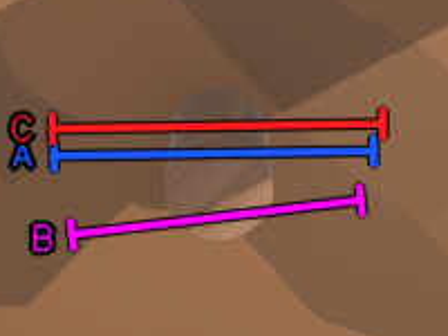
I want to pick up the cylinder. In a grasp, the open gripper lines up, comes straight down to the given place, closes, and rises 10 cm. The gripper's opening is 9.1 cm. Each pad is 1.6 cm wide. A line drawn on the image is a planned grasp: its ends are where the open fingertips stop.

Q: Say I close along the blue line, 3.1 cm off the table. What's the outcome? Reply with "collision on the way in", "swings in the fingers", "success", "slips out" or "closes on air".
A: success
